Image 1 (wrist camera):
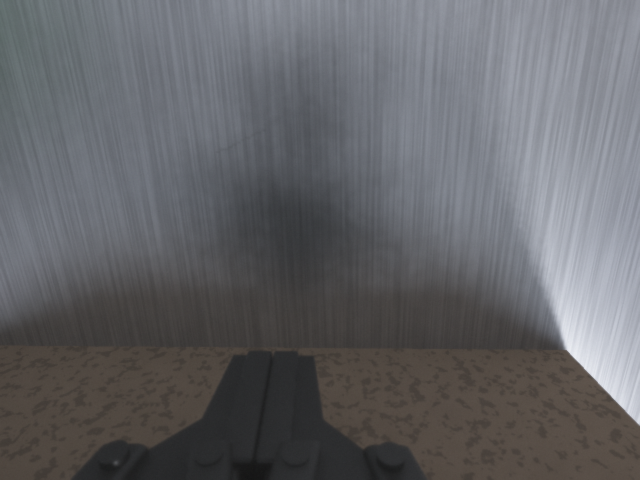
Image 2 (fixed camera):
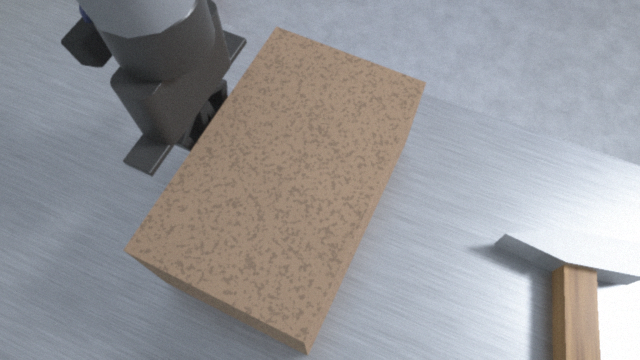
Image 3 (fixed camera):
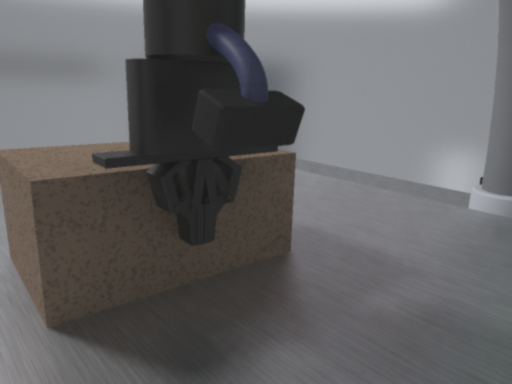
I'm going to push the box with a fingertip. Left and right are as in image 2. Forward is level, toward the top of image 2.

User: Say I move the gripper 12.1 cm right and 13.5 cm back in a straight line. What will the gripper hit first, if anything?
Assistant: The box
